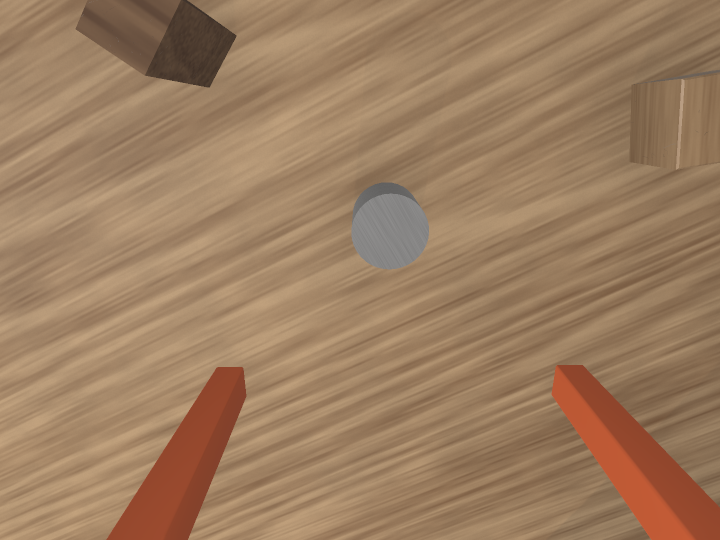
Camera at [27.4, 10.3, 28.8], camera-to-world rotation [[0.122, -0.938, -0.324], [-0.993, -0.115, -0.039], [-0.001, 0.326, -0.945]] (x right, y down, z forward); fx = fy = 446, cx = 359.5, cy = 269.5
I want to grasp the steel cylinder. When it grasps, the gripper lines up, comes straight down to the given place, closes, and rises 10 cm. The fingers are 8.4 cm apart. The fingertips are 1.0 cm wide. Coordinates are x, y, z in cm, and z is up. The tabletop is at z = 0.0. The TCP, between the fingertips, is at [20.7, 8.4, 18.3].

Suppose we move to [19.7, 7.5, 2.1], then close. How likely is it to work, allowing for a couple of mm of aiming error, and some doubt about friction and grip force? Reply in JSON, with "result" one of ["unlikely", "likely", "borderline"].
{"result": "borderline"}

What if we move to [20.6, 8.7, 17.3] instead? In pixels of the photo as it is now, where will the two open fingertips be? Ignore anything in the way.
[243, 365] and [528, 364]

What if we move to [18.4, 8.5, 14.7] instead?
[265, 380] and [494, 379]

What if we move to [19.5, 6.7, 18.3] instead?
[304, 426] and [601, 424]

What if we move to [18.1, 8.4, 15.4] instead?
[262, 399] and [500, 397]

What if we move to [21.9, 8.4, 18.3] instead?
[246, 343] and [565, 341]

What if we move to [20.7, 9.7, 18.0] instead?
[203, 370] and [504, 368]

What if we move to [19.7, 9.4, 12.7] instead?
[253, 321] and [464, 319]

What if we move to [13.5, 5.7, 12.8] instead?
[329, 458] and [518, 457]
